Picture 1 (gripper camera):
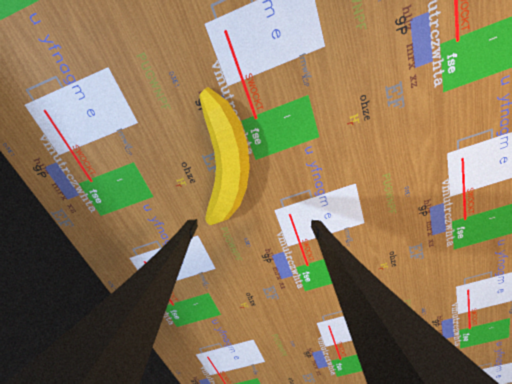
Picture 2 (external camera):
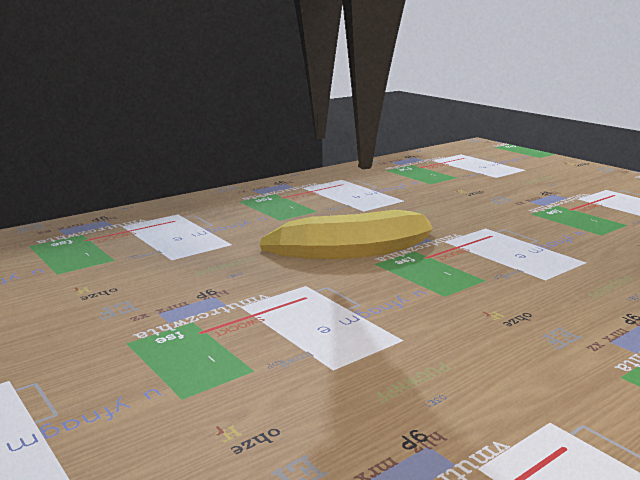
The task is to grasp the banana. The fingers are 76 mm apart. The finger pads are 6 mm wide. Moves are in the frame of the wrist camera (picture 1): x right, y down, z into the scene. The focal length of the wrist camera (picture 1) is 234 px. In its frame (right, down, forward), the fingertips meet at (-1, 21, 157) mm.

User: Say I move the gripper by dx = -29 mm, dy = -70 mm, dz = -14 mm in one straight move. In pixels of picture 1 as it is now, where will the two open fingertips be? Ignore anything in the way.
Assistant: (144, 110) and (269, 111)

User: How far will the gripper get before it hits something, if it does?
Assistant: All the way

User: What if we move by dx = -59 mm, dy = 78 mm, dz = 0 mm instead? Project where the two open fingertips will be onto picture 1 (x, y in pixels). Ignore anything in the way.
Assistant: (109, 338) and (223, 339)

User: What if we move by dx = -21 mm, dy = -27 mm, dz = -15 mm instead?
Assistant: (157, 180) and (282, 181)

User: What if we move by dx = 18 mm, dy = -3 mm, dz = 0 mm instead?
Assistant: (225, 217) and (338, 218)

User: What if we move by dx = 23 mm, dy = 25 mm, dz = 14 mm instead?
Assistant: (234, 255) and (338, 255)
